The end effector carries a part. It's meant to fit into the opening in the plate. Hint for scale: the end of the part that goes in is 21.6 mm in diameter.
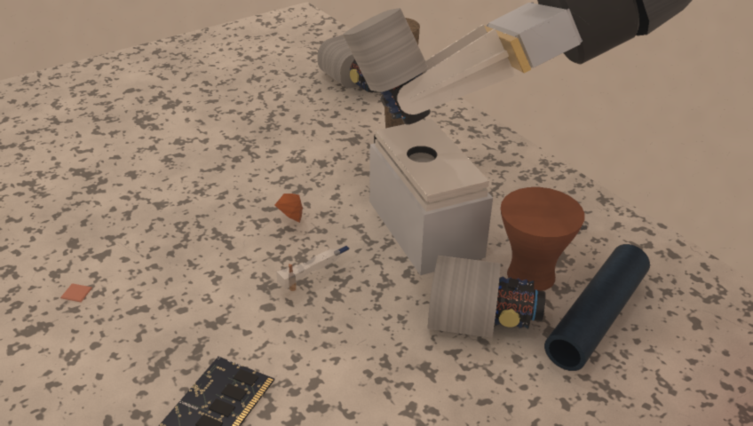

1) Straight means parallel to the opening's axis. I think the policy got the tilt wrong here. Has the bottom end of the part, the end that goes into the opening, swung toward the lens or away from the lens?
toward
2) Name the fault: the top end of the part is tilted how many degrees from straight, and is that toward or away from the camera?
15.7 degrees away from the camera
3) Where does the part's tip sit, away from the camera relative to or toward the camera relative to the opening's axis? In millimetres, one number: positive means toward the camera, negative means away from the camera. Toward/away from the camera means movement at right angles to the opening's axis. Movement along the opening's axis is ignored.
5.3
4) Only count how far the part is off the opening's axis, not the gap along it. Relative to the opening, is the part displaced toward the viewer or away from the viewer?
Toward the viewer
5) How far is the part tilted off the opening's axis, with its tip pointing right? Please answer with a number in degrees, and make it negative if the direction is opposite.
28.2
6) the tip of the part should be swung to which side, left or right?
left
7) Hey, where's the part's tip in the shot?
(417, 118)
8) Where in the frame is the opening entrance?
(421, 154)
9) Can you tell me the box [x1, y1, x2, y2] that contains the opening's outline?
[407, 146, 436, 161]
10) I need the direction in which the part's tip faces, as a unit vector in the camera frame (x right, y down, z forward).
[0.44, 0.84, 0.30]
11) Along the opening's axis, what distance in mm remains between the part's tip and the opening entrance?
35.0 mm
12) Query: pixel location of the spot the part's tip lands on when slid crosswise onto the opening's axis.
(424, 114)
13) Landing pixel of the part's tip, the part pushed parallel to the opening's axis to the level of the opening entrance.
(415, 157)
